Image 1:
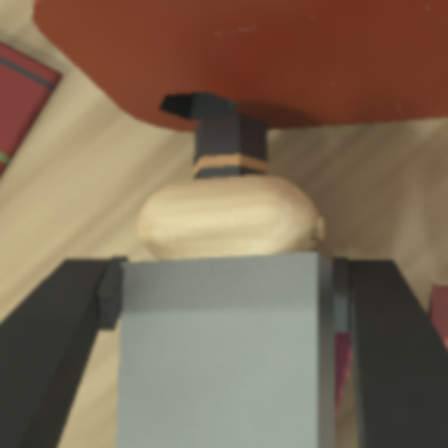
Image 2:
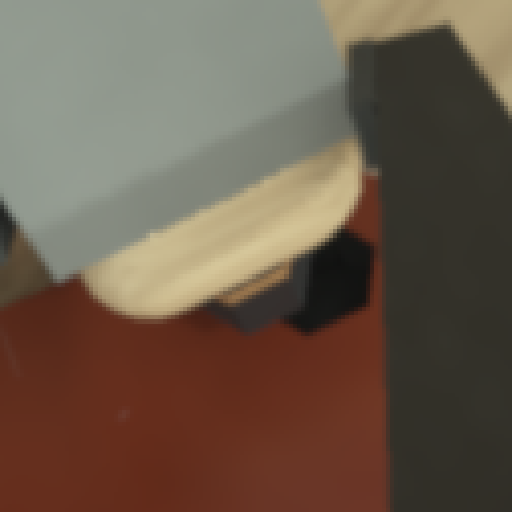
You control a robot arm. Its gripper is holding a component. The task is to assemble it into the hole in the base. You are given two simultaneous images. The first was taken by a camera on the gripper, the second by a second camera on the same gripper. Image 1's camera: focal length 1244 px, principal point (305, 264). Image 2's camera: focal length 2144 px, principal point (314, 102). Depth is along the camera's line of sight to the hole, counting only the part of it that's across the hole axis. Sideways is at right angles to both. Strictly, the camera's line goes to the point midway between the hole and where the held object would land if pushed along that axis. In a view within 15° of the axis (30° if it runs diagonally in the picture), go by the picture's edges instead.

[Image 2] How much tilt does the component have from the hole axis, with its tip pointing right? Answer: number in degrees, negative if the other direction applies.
0
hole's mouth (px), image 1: (198, 106)
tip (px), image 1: (231, 124)
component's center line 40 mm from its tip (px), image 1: (227, 392)
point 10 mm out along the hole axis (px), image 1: (195, 169)
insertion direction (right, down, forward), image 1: [0.02, -0.97, 0.24]
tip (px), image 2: (256, 282)
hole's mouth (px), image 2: (315, 275)
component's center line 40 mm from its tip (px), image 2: (125, 31)
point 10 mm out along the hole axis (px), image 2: (291, 223)
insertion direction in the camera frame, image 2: [0.21, 0.53, 0.82]
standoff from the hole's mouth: 3.2 mm
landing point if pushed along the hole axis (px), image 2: (264, 298)
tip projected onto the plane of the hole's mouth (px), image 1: (231, 104)
